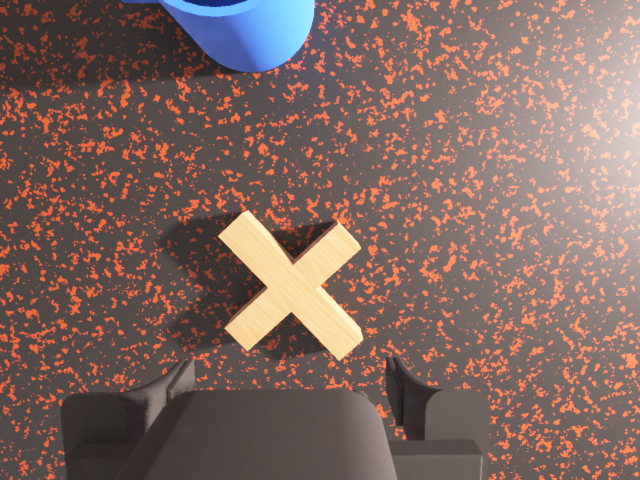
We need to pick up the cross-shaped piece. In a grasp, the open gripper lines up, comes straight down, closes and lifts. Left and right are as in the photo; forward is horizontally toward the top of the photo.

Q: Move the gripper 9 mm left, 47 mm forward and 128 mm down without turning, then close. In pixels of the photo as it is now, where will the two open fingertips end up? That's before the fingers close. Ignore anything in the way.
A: (238, 204) and (340, 203)

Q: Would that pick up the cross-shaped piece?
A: No.

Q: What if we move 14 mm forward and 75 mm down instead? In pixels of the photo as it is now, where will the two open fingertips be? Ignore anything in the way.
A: (238, 277) and (362, 276)

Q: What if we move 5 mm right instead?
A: (212, 375) and (402, 373)
